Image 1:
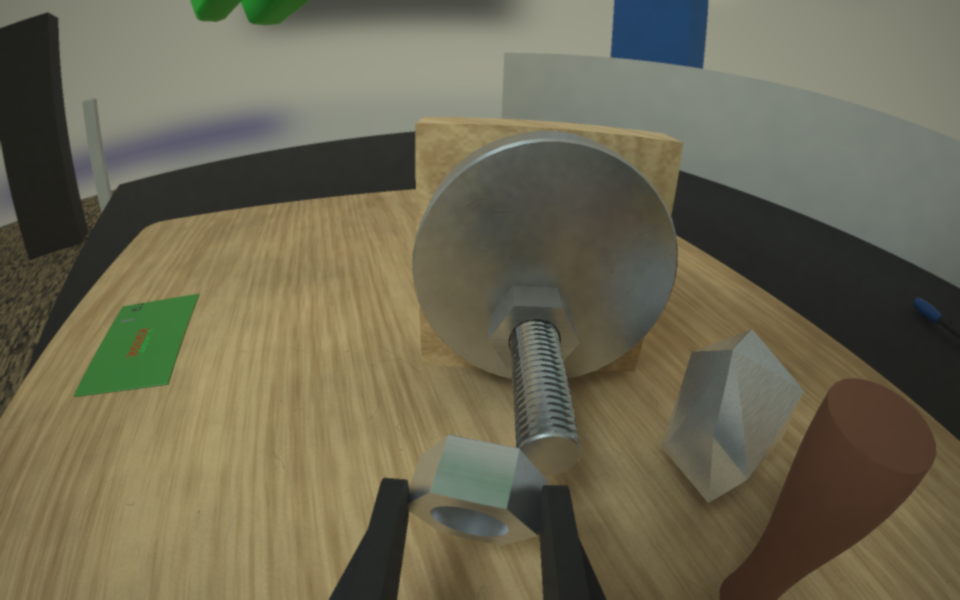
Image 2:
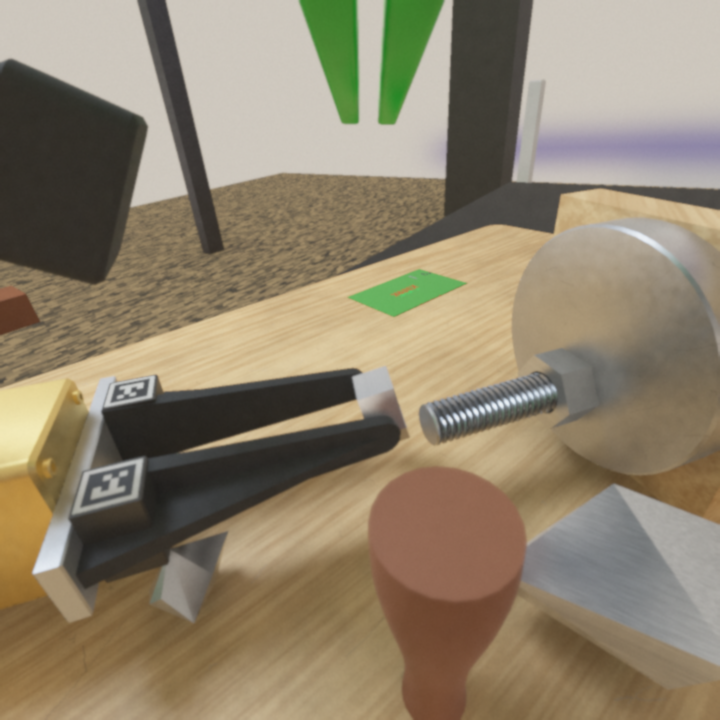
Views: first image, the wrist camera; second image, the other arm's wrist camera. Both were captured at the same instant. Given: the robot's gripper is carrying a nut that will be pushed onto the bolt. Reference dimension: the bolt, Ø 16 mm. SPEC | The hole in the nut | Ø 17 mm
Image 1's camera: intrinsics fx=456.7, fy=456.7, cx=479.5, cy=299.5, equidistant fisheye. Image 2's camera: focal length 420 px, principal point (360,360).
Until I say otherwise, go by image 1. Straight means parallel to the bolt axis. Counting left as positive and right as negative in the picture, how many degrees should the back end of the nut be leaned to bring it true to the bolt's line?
-13°
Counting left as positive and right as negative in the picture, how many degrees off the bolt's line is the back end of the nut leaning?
13°
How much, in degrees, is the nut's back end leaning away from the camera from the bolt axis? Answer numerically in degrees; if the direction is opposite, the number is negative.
13
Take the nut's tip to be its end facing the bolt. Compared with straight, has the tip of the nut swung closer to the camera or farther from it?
closer
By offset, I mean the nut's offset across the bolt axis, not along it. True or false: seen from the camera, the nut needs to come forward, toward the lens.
False
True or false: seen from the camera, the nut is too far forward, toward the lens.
True
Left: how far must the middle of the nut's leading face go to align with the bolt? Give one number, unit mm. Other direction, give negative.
-15.3
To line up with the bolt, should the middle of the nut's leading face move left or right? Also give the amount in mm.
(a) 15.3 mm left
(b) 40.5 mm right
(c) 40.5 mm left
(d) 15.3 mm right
d
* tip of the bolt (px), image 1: (549,457)
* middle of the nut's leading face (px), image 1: (483,467)
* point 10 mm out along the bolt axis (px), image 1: (553,490)
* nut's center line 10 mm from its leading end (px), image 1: (473,507)
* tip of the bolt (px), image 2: (427,425)
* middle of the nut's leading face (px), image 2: (398,401)
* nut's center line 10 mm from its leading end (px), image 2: (373,410)
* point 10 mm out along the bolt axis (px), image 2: (401,432)
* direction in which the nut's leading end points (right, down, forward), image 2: [0.95, -0.32, -0.05]
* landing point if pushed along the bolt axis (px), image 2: (409,398)
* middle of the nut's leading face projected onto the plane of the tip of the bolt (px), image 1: (483,452)
